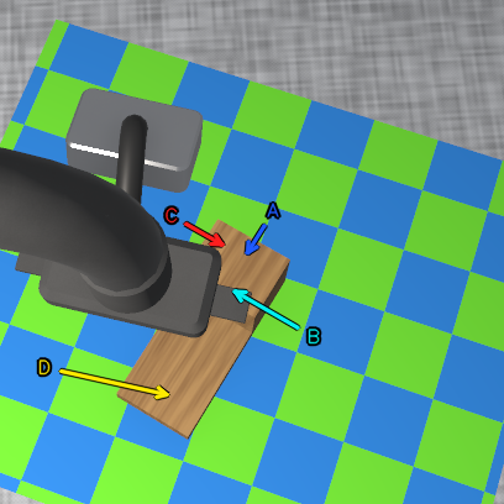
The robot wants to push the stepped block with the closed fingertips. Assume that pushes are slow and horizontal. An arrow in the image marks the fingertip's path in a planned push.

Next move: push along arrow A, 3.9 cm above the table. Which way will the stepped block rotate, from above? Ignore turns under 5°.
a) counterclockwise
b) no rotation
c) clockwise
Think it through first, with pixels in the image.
The push goes from (264, 225) to (247, 252).
In the image, it goes mostly down.
The center of mass is at (220, 302). Projected to the push's height, it's at (221, 294).
The push's line passes through the center of mass.
Pushing down, through the center of mass, slides it with almost no turn.
Answer: b
